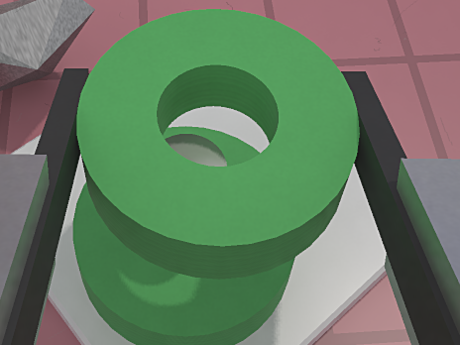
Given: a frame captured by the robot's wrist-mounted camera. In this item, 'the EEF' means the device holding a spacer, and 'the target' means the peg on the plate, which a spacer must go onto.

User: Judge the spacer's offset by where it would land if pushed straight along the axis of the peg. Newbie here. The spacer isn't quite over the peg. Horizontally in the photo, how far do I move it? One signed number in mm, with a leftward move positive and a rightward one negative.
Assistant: +5.3 mm

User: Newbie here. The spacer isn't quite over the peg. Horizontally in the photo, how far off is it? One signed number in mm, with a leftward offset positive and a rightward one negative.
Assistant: -5.3 mm

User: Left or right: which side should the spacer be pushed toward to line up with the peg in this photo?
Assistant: left
